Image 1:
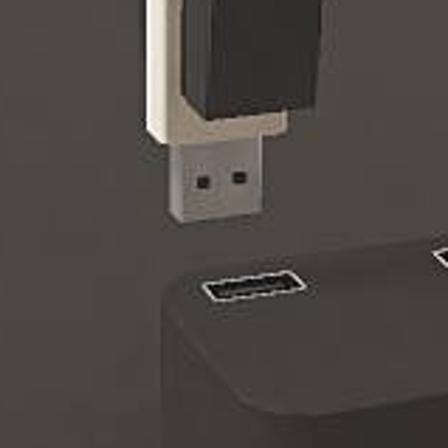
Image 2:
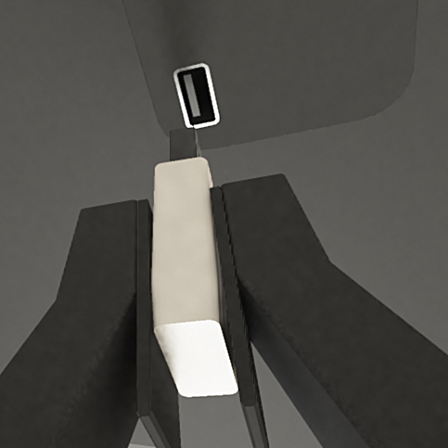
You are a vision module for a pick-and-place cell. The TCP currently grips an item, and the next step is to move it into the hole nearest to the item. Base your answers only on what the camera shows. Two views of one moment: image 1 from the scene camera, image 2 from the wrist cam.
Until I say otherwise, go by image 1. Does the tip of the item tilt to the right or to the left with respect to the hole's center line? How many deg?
1 deg right

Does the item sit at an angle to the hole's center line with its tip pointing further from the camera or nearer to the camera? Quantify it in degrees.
2 deg nearer

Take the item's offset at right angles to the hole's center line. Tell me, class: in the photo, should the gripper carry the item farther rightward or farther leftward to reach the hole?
It should carry it farther rightward.

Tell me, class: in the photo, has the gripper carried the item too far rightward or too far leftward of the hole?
It has carried it too far leftward.

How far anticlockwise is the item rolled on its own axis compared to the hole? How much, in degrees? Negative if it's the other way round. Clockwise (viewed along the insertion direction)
0

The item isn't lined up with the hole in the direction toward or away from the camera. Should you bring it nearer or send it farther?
Nearer

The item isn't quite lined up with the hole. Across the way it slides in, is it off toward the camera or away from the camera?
away

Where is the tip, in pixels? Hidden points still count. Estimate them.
(216, 213)

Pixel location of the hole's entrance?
(253, 286)

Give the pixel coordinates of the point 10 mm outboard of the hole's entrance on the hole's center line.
(255, 220)

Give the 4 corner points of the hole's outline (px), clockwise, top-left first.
(204, 285), (289, 273), (303, 288), (217, 300)

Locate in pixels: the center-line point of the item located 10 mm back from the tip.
(216, 145)

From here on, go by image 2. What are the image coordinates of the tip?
(188, 153)

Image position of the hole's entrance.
(197, 97)

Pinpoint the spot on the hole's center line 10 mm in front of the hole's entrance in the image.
(201, 128)

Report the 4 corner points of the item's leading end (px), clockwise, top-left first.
(169, 129), (194, 125), (206, 175), (182, 179)

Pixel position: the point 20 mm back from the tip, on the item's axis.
(192, 237)

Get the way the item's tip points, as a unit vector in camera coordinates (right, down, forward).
[0.07, -0.64, 0.77]

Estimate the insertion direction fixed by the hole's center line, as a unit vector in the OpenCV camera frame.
[0.04, -0.63, 0.78]

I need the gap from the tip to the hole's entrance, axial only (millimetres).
10.3

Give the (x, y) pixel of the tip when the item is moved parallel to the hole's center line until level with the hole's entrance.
(184, 120)

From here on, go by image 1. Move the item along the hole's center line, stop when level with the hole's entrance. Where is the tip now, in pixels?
(214, 282)
